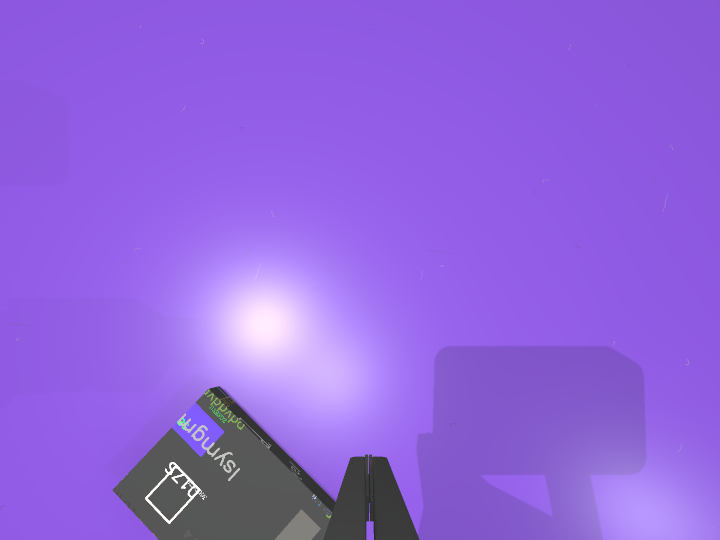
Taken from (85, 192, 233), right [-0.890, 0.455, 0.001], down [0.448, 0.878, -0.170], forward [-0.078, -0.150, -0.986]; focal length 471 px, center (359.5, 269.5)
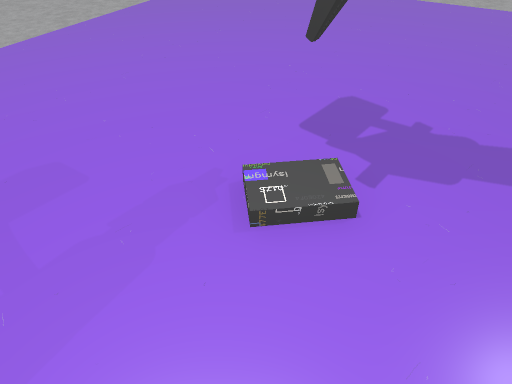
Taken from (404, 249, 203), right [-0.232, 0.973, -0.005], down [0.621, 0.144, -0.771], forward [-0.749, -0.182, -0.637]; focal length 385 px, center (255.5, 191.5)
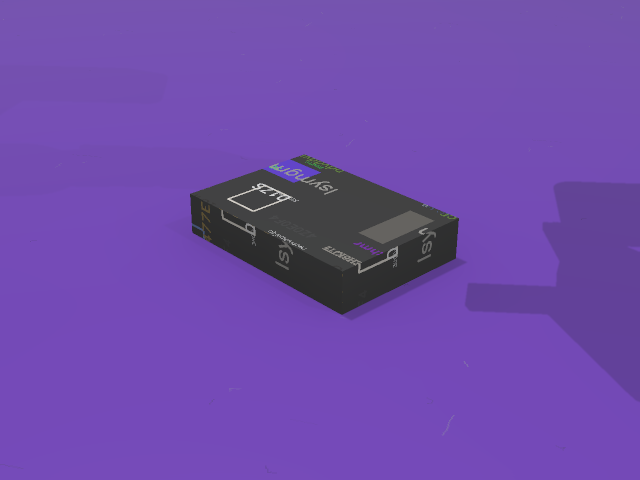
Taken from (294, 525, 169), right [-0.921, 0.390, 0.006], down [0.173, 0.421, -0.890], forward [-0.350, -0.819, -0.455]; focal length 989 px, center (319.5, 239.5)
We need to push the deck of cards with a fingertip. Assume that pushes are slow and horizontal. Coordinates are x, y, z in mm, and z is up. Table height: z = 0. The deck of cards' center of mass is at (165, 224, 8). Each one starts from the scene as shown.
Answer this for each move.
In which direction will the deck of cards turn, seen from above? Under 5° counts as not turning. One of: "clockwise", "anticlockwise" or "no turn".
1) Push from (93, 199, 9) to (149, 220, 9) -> no turn
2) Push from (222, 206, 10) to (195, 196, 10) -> clockwise
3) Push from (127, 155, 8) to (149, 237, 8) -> clockwise
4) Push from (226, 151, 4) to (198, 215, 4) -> anticlockwise
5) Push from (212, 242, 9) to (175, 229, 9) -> no turn
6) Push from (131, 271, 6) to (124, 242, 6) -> anticlockwise
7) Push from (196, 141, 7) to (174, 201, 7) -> no turn
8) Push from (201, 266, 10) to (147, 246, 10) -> anticlockwise
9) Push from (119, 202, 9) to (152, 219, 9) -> no turn
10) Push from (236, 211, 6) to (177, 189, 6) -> clockwise
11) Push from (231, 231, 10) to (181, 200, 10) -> clockwise
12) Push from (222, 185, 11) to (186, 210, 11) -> no turn
